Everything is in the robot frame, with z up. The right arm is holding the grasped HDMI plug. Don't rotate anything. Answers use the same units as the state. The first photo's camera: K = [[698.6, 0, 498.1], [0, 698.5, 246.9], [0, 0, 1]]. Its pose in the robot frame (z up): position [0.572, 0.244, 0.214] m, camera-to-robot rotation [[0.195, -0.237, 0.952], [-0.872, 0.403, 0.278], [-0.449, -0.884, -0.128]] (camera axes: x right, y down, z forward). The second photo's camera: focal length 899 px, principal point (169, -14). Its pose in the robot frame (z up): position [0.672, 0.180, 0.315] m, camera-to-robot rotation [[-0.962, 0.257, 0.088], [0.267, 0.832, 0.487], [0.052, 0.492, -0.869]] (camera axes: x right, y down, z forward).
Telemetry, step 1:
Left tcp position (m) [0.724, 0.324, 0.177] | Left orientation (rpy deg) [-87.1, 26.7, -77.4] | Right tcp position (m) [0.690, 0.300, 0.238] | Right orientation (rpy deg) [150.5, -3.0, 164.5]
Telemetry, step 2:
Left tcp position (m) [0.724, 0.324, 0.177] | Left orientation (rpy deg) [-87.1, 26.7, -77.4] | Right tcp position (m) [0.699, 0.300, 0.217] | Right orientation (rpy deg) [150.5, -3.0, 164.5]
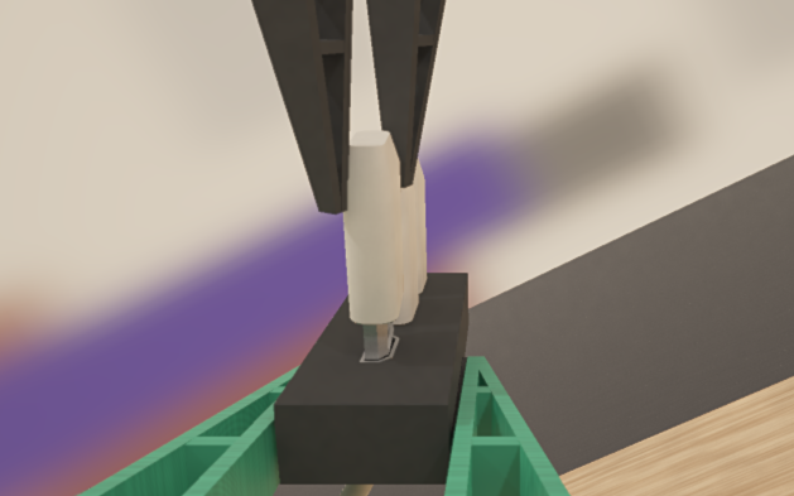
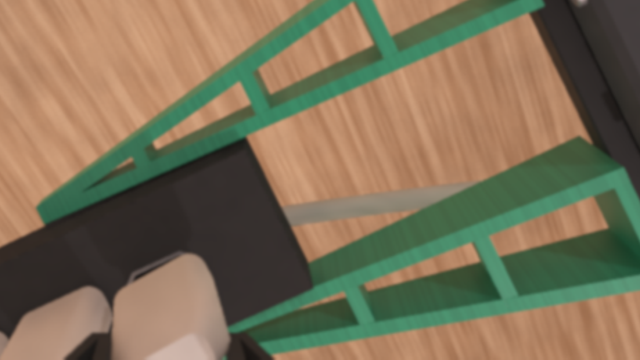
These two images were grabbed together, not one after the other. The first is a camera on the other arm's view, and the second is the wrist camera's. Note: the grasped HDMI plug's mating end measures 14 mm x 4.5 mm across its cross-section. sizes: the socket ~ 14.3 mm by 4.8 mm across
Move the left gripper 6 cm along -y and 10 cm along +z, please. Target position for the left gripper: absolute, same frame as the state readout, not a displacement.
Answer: [0.724, 0.264, 0.277]

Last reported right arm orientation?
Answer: [150.5, -3.0, 164.5]

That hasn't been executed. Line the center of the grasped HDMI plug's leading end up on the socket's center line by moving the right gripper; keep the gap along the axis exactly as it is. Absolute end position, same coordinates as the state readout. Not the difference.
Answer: [0.699, 0.300, 0.217]
